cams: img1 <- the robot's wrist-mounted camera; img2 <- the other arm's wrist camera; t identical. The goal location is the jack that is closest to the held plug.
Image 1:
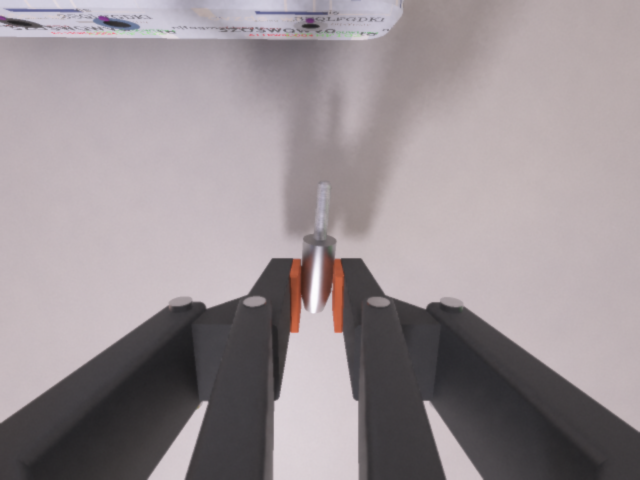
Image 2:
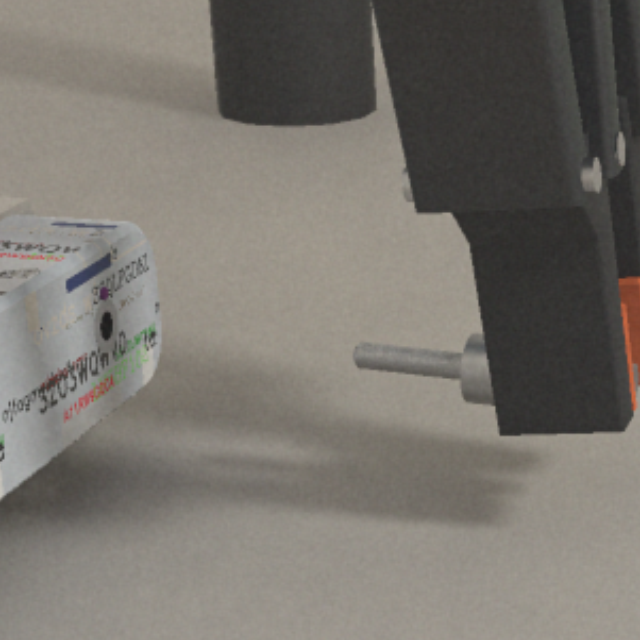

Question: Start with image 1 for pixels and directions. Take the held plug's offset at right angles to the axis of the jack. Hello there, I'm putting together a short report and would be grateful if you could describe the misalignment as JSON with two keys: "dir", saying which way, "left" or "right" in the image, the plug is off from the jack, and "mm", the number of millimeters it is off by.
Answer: {"dir": "right", "mm": 3.9}
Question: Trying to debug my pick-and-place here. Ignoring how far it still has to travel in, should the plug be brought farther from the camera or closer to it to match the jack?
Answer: Closer
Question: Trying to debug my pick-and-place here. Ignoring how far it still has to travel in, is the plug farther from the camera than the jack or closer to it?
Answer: Farther
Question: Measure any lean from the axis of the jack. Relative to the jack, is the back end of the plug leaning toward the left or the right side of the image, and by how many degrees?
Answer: Toward the left side, 4 degrees
